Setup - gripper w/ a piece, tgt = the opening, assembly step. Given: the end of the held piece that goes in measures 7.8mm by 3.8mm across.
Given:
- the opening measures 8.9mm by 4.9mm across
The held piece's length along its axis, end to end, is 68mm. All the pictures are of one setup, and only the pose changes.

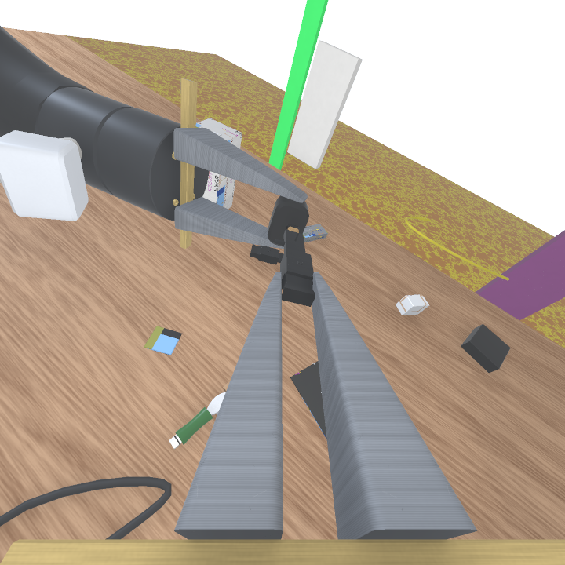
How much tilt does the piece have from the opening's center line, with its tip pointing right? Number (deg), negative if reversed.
0
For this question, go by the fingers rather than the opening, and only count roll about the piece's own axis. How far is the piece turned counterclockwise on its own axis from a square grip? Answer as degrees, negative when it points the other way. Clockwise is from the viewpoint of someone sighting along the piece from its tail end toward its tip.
-16
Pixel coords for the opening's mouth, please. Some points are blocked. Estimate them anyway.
[292, 228]

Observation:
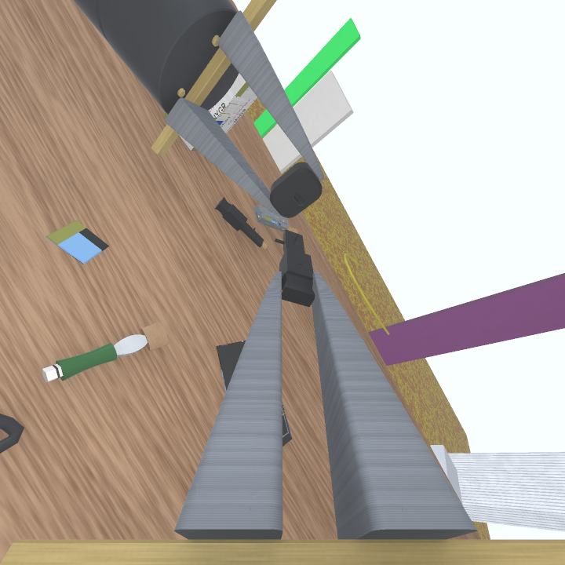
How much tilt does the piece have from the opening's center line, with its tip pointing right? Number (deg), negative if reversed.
0
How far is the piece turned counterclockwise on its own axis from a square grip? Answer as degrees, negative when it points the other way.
-19
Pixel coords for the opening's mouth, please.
[299, 199]

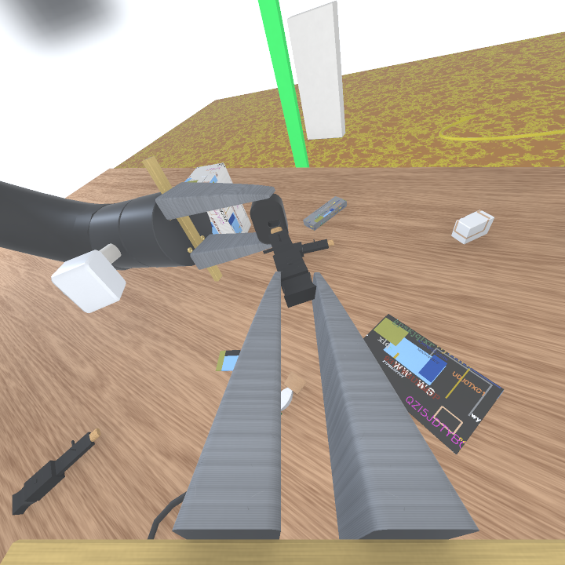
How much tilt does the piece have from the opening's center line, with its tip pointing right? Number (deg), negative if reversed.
-11
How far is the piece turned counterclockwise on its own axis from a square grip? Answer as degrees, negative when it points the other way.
17
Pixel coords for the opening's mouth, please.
[273, 223]

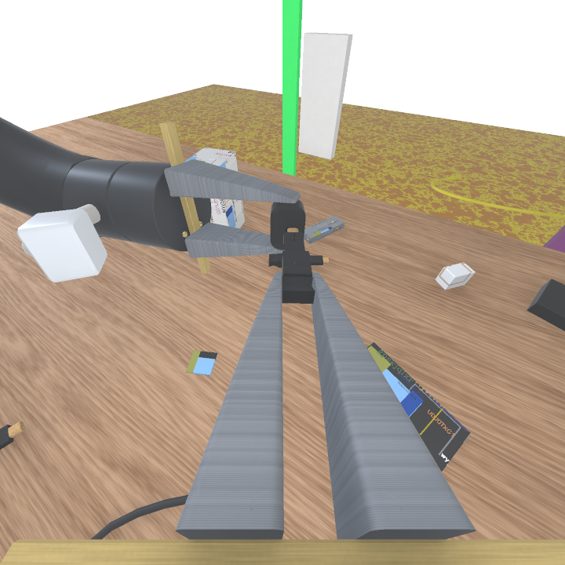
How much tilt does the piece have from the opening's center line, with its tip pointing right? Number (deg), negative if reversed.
0
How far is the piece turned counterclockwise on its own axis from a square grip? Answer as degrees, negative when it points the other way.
0
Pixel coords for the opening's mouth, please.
[292, 230]

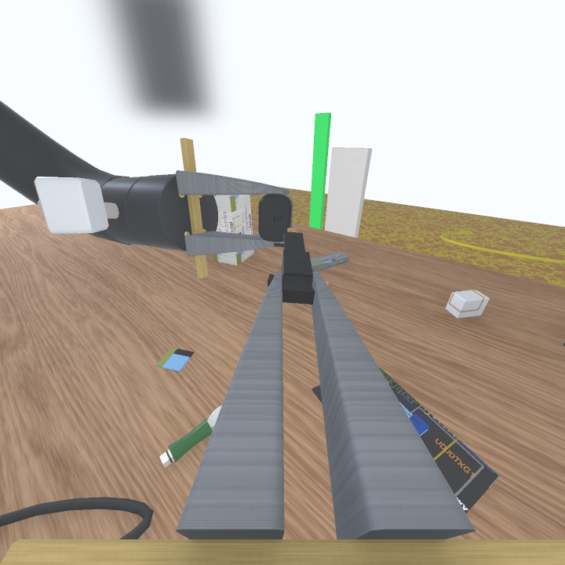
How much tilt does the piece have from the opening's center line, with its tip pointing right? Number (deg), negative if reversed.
-7
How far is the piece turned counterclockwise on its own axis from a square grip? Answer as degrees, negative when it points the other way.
-4
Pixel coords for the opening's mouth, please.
[278, 218]

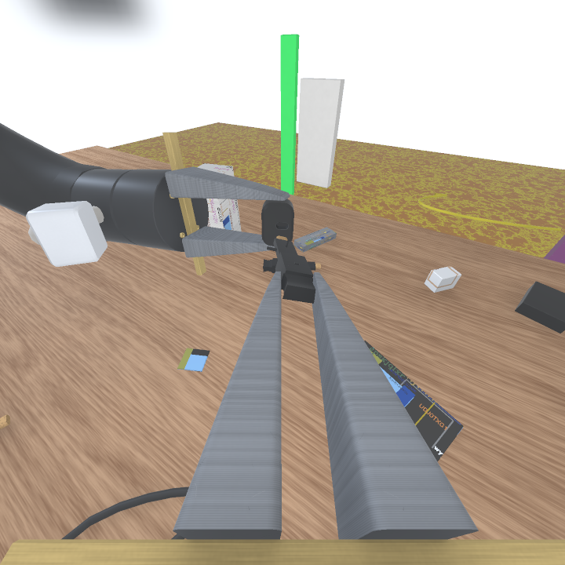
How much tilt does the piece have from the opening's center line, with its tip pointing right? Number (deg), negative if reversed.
-7
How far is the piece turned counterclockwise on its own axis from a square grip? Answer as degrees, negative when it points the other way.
-14
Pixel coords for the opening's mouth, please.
[282, 226]

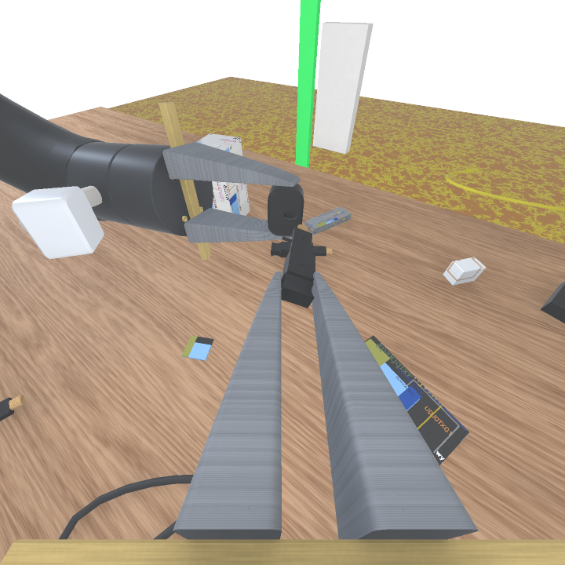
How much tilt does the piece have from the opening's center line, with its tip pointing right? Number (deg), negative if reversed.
4
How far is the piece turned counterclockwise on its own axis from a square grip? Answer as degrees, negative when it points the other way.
-17
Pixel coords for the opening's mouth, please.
[290, 215]

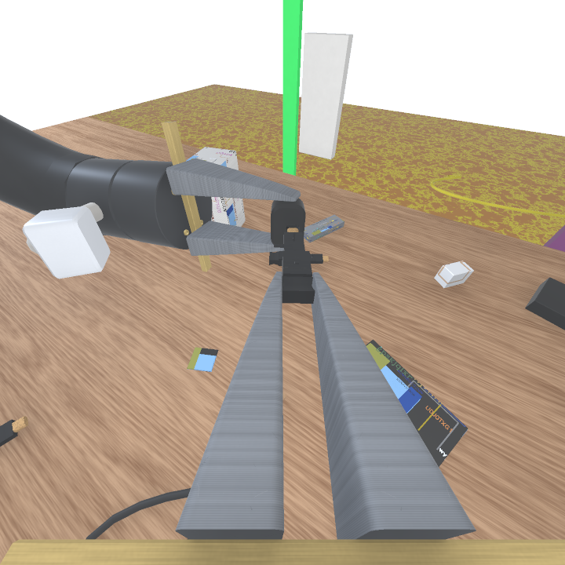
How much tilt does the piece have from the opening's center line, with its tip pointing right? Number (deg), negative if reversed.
0
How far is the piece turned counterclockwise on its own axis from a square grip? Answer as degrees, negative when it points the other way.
0
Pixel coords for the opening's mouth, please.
[292, 228]
